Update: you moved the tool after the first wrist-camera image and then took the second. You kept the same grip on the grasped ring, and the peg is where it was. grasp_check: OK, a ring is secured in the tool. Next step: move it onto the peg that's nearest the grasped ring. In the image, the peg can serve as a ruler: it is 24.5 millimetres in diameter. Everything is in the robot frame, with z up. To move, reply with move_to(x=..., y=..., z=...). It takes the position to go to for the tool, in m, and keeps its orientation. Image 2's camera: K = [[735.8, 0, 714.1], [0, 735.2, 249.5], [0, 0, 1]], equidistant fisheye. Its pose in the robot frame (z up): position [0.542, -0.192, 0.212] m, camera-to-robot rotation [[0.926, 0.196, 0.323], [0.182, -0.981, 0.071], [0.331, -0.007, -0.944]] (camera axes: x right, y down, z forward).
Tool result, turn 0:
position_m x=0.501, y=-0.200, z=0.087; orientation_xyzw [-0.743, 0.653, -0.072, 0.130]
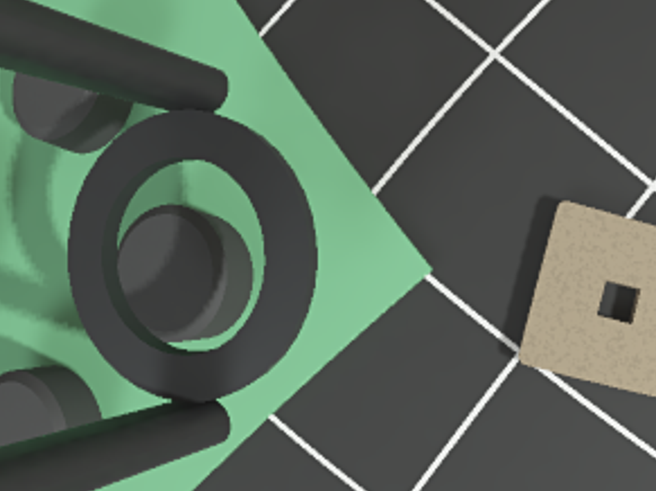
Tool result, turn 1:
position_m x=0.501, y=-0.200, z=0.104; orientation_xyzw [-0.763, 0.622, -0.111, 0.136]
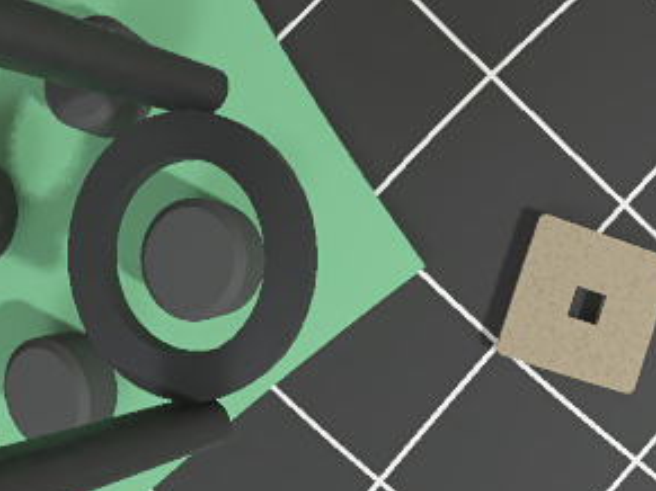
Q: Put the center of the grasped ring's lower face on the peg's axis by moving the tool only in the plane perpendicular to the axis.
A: move_to(x=0.486, y=-0.204, z=0.104)

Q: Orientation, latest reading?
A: [-0.763, 0.622, -0.111, 0.136]

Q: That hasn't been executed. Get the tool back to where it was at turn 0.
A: move_to(x=0.501, y=-0.200, z=0.087)

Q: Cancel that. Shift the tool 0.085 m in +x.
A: move_to(x=0.586, y=-0.200, z=0.104)
